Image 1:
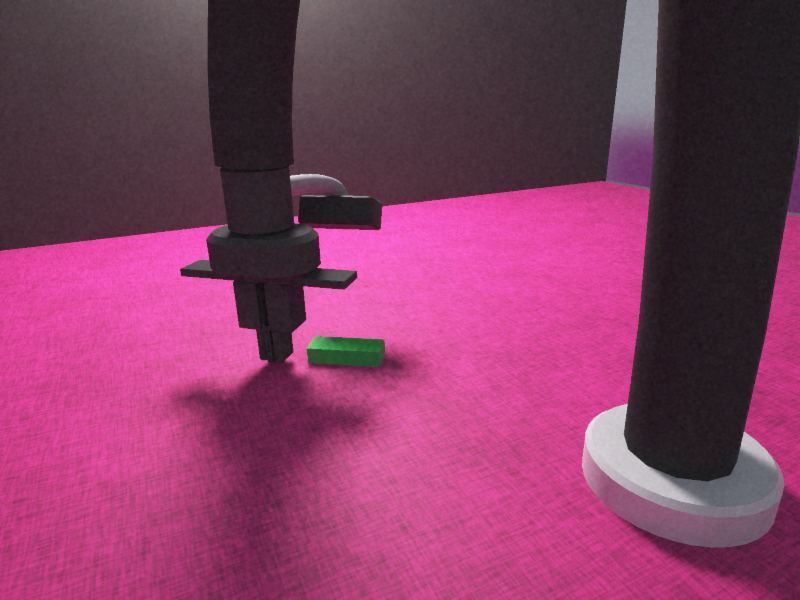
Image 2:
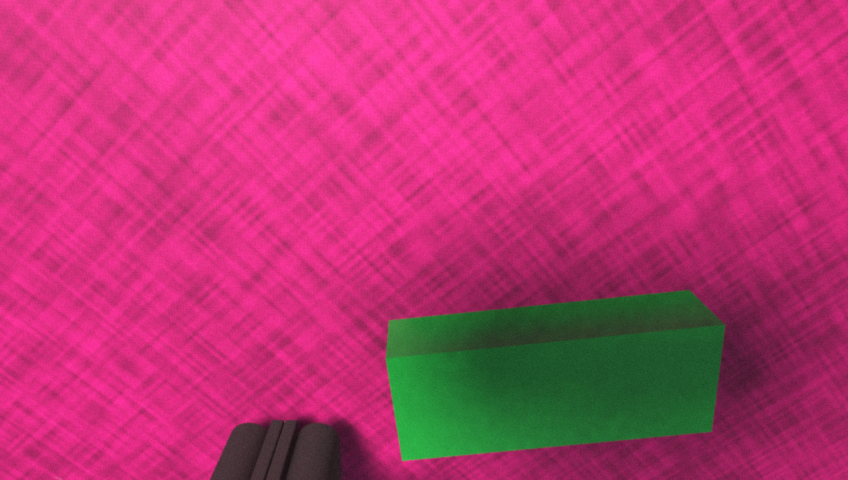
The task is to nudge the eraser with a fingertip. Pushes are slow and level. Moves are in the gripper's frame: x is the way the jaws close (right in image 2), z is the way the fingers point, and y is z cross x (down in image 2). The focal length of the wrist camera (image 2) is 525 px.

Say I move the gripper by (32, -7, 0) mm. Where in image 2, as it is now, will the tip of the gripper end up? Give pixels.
(452, 431)

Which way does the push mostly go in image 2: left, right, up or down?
right

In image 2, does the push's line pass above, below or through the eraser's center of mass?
Below it

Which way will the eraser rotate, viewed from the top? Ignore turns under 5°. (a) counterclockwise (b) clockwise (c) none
a
